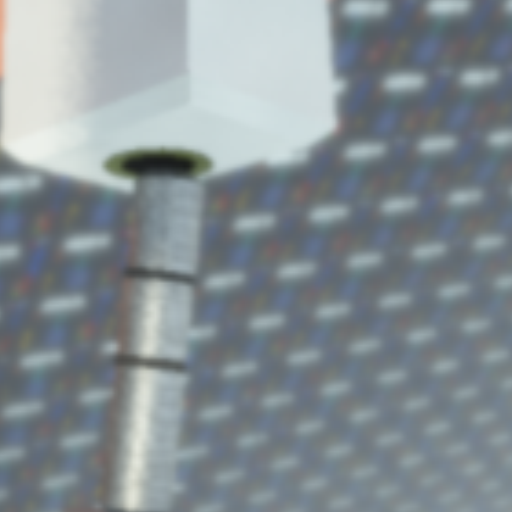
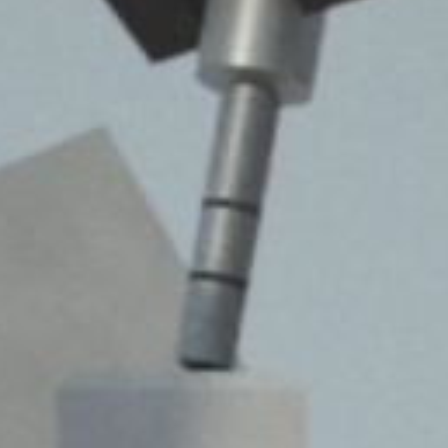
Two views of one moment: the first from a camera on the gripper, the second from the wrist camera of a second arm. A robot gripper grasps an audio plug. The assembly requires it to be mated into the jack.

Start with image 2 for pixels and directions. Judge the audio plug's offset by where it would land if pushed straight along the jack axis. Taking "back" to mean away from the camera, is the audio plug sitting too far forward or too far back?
too far back
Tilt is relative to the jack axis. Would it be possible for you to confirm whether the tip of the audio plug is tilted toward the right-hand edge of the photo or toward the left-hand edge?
It is tilted toward the left-hand edge.
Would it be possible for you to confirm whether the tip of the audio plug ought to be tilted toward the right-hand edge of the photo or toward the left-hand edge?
It ought to be tilted toward the right-hand edge.
